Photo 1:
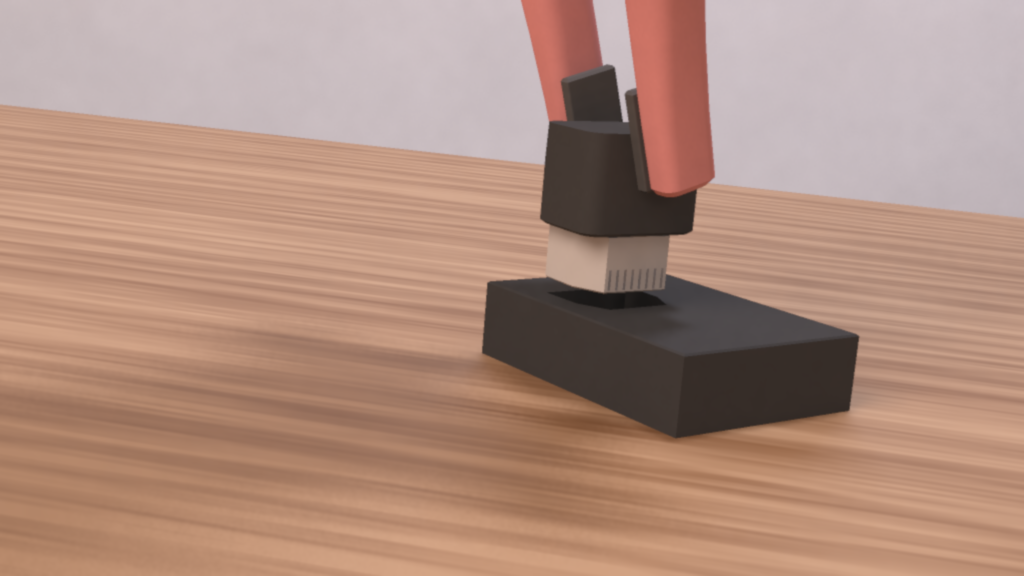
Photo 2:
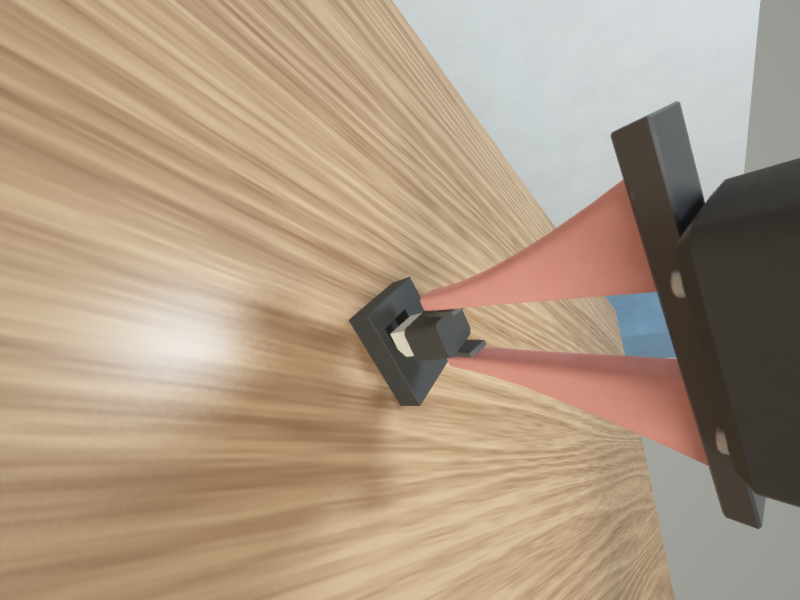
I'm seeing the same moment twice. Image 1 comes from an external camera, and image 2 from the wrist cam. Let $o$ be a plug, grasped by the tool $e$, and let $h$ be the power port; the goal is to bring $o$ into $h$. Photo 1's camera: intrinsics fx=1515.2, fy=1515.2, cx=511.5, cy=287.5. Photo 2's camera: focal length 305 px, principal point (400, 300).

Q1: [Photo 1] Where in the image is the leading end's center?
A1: (610, 283)
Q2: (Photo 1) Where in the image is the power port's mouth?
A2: (612, 298)
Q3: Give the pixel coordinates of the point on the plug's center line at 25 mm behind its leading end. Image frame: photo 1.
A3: (624, 140)
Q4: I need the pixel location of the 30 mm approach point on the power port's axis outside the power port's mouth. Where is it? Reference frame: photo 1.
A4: (628, 129)
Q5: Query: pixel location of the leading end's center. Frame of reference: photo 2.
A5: (406, 337)
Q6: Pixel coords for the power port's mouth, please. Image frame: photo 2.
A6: (402, 330)
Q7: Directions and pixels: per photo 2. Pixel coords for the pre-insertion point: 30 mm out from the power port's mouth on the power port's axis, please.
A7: (453, 320)
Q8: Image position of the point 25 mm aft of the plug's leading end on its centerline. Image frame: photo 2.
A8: (450, 329)
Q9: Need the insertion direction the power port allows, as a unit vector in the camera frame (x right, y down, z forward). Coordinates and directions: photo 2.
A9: [-0.73, 0.21, 0.65]
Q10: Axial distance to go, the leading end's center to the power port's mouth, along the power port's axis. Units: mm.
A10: 3.4 mm
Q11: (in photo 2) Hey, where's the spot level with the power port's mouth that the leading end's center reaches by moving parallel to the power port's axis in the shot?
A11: (401, 338)
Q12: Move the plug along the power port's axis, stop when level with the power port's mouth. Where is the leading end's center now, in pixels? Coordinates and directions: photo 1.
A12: (608, 302)
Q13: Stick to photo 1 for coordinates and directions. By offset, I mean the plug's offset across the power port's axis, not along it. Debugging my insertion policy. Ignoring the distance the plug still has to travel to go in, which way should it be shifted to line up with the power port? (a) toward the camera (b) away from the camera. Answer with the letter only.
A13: b
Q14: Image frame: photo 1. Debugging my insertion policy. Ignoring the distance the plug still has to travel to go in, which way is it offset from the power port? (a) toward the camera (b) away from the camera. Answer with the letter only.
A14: a
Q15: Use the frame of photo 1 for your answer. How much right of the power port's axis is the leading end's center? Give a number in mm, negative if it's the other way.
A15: -0.5
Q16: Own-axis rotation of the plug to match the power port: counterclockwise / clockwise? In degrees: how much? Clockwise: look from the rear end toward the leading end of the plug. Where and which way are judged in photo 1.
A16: counterclockwise, 4.4°
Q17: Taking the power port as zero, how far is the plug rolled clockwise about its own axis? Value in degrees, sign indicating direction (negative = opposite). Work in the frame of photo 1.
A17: +4.4
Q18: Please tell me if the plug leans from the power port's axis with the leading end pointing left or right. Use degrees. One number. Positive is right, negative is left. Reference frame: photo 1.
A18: 0.0
